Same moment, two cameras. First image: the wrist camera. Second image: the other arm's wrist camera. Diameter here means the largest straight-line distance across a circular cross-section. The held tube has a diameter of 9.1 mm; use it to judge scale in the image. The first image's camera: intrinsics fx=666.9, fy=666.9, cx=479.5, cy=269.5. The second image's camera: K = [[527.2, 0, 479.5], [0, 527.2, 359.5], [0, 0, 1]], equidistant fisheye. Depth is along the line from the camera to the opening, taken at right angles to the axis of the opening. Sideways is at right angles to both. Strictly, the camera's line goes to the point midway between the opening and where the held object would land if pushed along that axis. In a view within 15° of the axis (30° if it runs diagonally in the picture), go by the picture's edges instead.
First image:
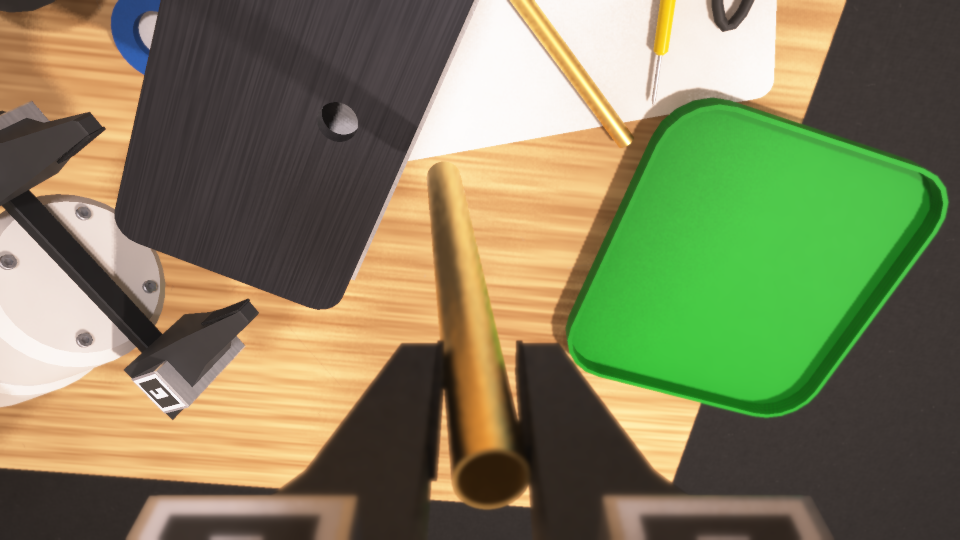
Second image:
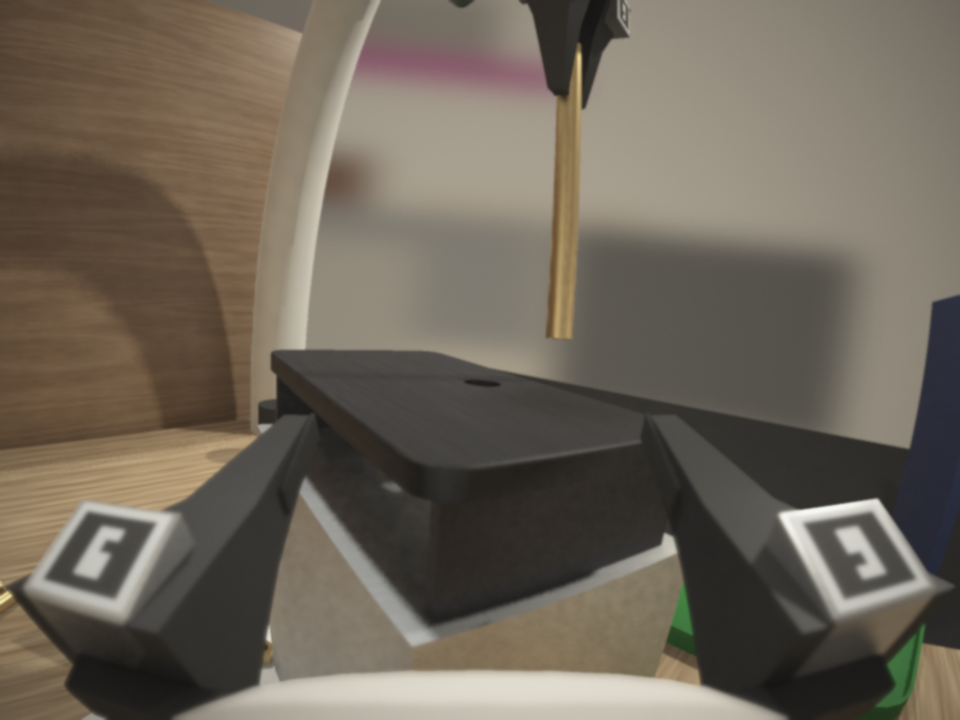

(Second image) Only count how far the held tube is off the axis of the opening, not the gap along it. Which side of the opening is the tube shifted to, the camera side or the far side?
The far side, 21.8 mm.
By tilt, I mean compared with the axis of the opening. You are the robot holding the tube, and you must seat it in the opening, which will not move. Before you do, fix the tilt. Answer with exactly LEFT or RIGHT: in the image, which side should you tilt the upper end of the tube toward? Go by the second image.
RIGHT
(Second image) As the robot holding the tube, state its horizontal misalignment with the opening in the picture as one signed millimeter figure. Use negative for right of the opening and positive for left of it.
-22.6 mm
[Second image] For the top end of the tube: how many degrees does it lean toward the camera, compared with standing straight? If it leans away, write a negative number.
-7°
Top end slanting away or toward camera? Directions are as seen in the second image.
away
